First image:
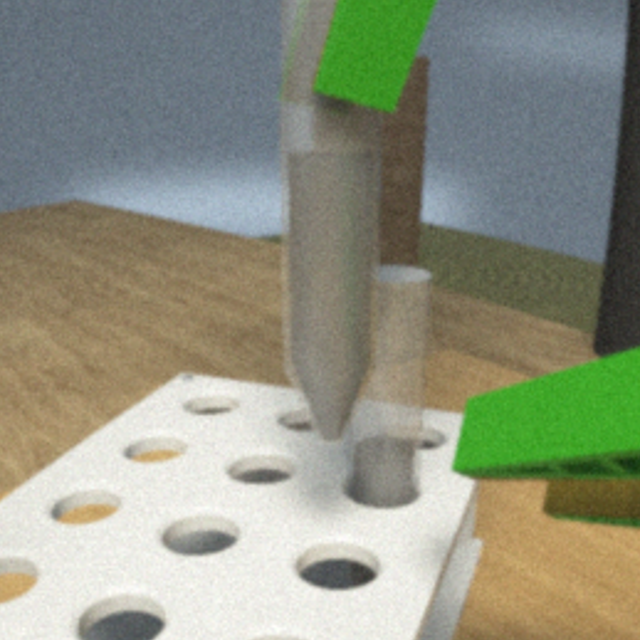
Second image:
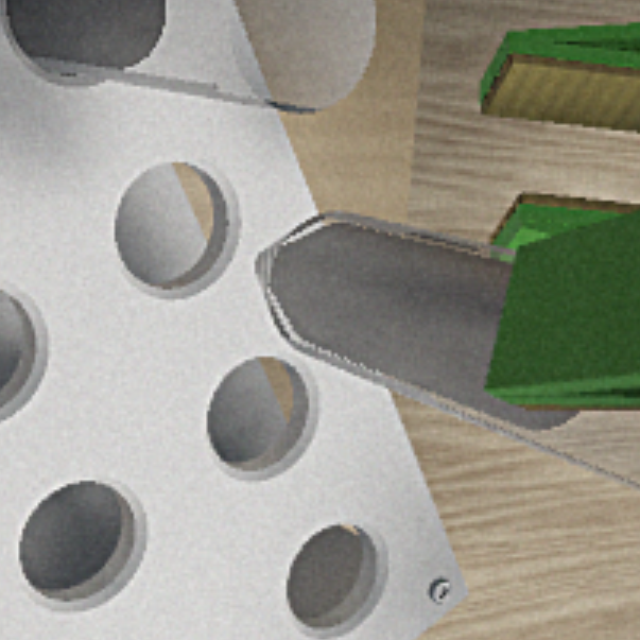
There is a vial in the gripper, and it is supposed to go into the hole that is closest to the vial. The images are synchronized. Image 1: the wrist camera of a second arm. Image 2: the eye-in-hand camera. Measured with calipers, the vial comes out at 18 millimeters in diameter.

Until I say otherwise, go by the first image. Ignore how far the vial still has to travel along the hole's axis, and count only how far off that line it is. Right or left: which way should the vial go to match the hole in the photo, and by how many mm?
Right, 1.5 mm
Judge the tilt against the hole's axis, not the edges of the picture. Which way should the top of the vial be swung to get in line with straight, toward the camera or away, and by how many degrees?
Toward the camera, 4°
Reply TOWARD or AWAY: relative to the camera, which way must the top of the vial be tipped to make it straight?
TOWARD
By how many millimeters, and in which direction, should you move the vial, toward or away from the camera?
1.1 mm toward the camera
